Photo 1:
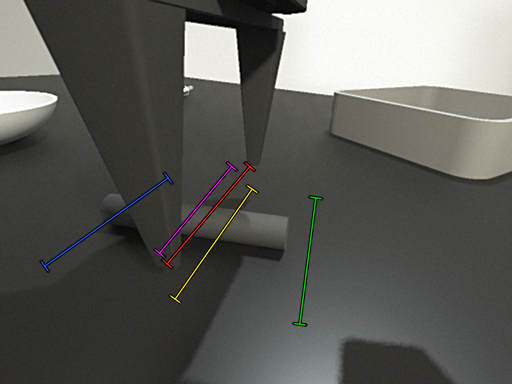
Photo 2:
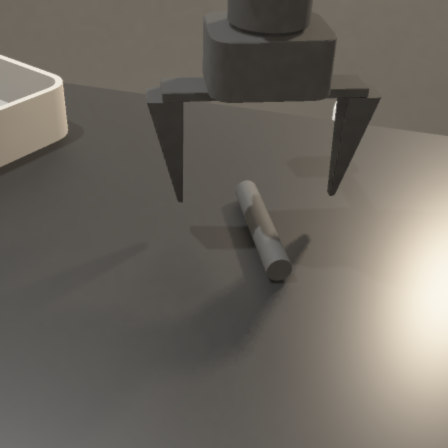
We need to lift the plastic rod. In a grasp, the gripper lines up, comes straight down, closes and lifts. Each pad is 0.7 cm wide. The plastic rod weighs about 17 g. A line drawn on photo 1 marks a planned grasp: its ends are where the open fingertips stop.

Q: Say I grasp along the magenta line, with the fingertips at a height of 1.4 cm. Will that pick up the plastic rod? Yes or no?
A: No
